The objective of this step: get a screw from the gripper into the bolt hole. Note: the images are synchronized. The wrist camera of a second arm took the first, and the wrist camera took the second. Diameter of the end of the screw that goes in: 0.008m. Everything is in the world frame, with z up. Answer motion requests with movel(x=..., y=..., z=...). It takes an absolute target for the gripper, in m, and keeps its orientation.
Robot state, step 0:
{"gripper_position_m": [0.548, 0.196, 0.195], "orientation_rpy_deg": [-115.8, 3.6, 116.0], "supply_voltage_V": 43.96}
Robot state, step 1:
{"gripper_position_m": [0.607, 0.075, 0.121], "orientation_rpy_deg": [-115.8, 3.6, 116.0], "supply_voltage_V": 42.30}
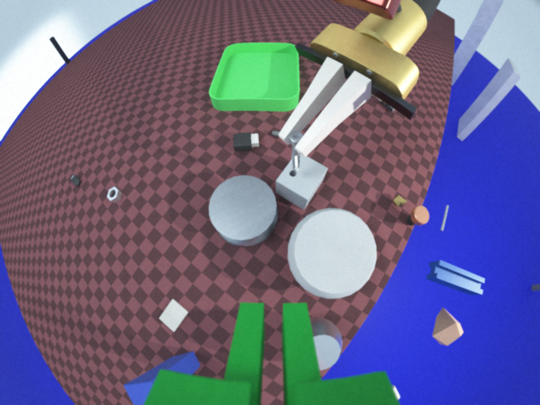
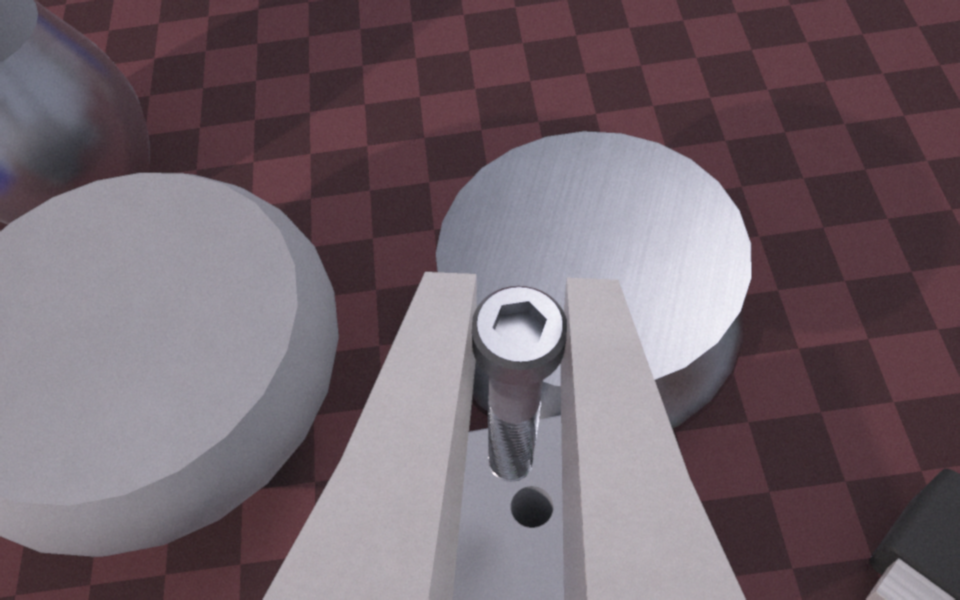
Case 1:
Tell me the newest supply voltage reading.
42.30 V
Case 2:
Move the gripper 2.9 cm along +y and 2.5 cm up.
movel(x=0.607, y=0.104, z=0.146)
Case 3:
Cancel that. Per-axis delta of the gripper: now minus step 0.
[0.059, -0.121, -0.074]
